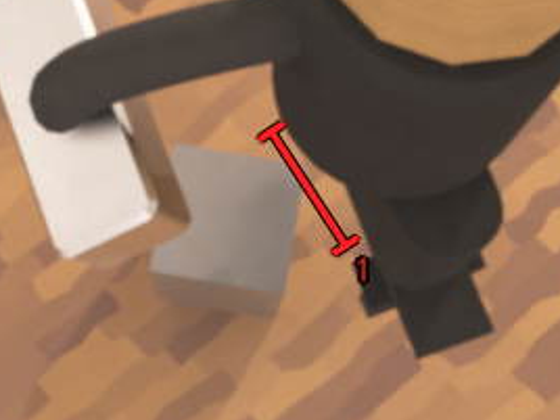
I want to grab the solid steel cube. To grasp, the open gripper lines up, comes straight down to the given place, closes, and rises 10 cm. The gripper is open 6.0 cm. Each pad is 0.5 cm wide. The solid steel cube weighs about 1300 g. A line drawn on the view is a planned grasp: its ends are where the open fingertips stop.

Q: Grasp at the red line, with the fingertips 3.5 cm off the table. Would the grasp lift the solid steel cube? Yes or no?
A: No
